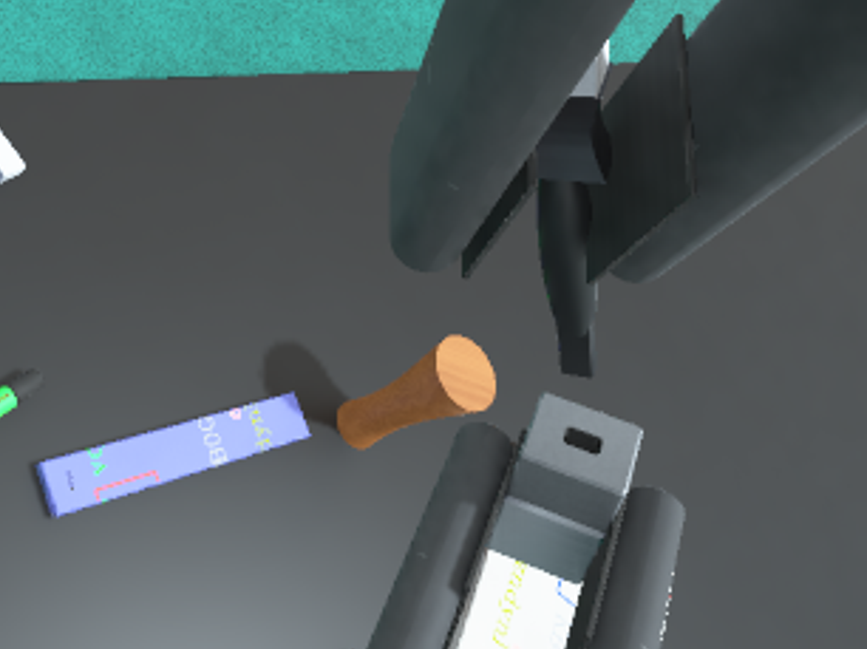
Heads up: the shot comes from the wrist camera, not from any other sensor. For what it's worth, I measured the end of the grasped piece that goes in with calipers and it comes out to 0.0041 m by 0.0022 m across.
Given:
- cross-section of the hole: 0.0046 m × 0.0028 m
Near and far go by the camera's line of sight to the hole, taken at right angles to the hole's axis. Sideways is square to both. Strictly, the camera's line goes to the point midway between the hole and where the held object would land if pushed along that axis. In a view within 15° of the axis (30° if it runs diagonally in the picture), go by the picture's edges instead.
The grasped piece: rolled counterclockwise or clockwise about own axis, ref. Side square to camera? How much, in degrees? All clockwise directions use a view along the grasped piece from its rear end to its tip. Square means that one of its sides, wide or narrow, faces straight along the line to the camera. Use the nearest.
Unclear from this view: probably between 33° clockwise and 5° clockwise. A closer look or another angle would help.
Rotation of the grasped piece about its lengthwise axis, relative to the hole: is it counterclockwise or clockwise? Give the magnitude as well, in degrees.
Hard to tell from this view: somewhere between 8° clockwise and 20° counterclockwise. I'd look again from closer, or from another side.
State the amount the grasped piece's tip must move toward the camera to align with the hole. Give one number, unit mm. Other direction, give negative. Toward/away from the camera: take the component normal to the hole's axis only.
1.5
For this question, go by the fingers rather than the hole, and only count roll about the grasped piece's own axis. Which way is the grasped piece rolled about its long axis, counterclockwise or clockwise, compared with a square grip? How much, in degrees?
Hard to tell from this view: probably between 35° clockwise and 7° clockwise. I'd look again from closer, or from another side.
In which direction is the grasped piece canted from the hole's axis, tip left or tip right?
right
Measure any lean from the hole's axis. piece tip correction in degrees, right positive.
-16
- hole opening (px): (582, 440)
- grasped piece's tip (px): (578, 369)
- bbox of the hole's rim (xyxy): [564, 427, 601, 453]
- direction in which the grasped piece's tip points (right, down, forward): [0.24, 0.71, 0.66]
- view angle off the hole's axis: 40°
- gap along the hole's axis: 10.5 mm
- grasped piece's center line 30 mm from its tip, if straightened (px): (651, 185)
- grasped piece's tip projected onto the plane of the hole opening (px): (558, 420)
